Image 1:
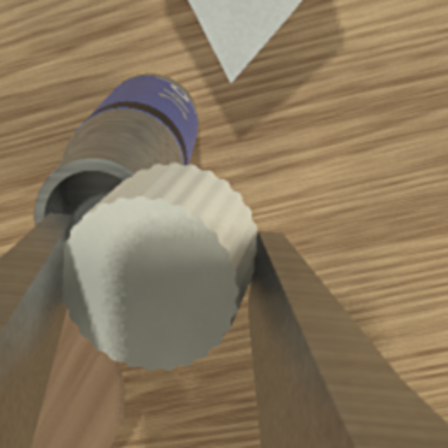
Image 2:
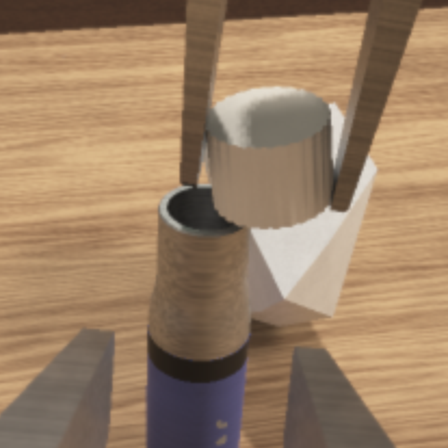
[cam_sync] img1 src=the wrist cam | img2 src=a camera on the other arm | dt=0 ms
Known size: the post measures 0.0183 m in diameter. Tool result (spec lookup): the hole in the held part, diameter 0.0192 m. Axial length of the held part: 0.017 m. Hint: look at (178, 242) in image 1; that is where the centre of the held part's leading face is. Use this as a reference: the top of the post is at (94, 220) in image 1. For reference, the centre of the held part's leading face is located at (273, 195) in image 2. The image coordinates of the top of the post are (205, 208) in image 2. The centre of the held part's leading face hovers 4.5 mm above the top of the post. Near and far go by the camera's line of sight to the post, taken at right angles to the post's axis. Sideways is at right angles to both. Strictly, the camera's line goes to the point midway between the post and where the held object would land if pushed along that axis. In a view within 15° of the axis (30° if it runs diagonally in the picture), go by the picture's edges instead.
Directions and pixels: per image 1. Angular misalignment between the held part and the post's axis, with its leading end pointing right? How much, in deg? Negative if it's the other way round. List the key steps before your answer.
Leading end at (178, 242)
10 mm back along its center line: (160, 266)
If it were straight, that would be at (171, 268)
The difference has a component of 11.1 px left
At about 7.77 px/mm, that's 11.1 / 7.77 = 1.4 mm
Its back end leans asin(1.4 / 10) = 8° that way, so its leading end points right
=> 8
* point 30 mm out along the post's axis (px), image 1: (46, 304)
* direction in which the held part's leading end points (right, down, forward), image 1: [0.26, -0.30, 0.92]
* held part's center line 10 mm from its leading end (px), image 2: (269, 149)
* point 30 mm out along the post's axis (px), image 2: (213, 64)
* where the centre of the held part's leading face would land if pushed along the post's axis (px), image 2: (271, 215)
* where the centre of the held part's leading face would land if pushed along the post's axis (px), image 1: (180, 231)
